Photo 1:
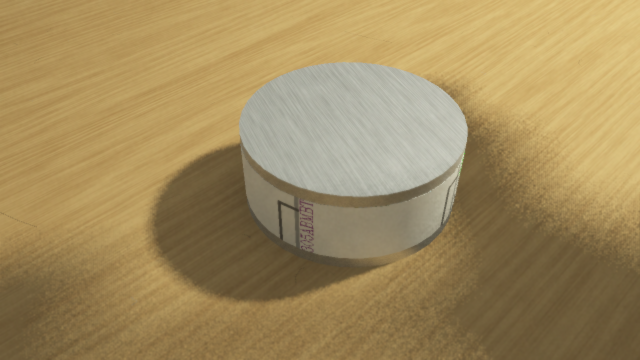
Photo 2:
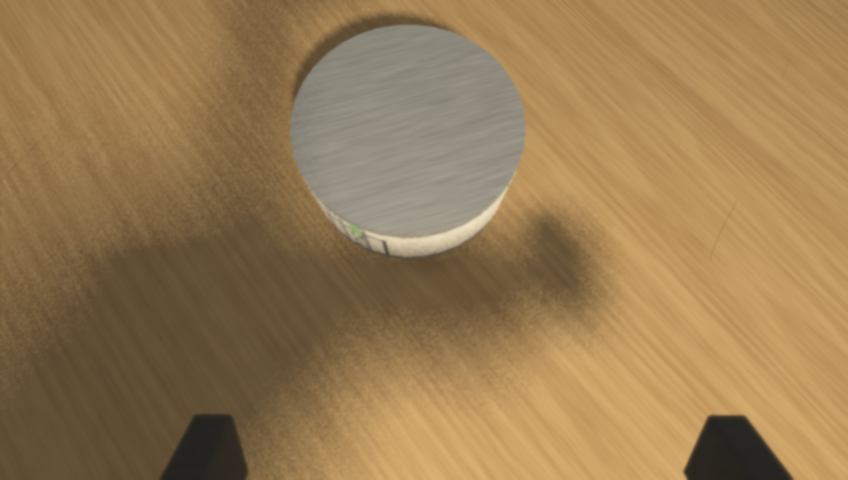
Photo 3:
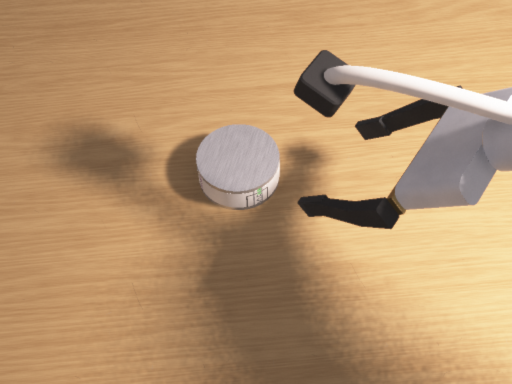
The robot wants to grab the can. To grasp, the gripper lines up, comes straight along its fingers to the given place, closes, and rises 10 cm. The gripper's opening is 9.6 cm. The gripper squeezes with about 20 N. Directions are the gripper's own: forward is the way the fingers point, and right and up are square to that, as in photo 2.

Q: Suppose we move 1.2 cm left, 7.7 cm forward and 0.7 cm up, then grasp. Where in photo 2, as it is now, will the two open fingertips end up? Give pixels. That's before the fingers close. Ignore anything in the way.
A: (280, 240) and (551, 241)

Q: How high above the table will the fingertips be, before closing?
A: 2.6 cm

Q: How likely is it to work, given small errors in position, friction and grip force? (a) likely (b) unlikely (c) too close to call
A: b

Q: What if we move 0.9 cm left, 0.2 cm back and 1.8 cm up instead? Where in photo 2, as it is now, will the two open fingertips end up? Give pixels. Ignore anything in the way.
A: (175, 386) and (680, 387)

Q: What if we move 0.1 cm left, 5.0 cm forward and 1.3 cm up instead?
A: (288, 264) and (612, 265)

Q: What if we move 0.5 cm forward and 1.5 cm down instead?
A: (262, 465) and (662, 466)

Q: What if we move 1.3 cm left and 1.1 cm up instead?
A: (168, 405) and (647, 406)

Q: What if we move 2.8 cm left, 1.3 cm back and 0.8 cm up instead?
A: (54, 477) and (589, 477)

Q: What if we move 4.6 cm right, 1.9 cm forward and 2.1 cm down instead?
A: (452, 435) and (804, 436)

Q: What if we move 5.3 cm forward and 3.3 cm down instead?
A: (313, 374) and (586, 375)
